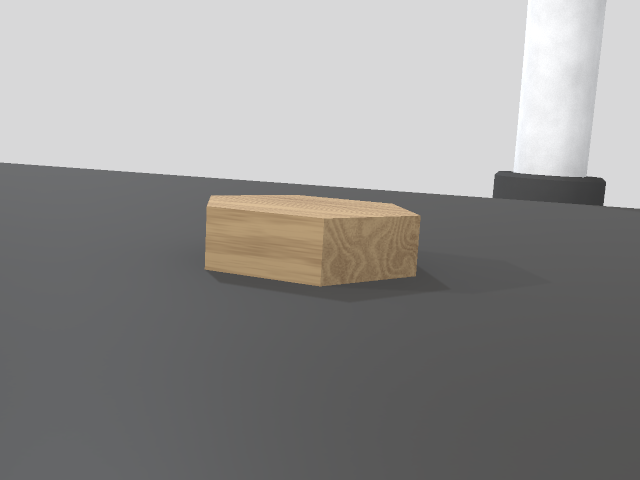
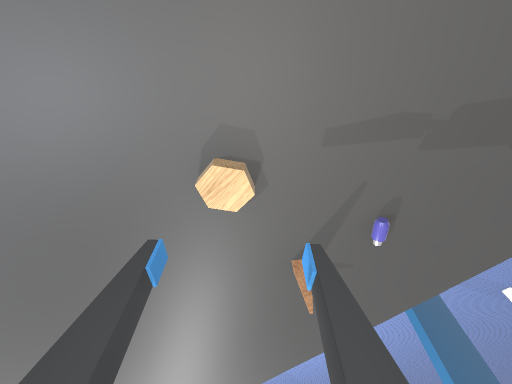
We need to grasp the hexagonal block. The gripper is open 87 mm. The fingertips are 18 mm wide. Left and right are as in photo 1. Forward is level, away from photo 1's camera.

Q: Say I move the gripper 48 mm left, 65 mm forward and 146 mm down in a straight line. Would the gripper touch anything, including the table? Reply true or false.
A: true
